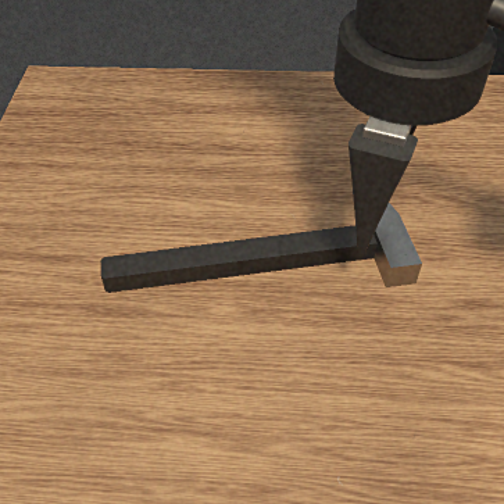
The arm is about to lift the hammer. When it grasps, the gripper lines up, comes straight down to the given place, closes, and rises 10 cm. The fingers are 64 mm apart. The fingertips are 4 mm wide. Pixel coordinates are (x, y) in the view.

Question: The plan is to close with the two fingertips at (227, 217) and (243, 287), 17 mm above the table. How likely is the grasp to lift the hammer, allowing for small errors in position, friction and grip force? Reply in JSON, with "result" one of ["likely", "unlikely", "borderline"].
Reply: {"result": "borderline"}
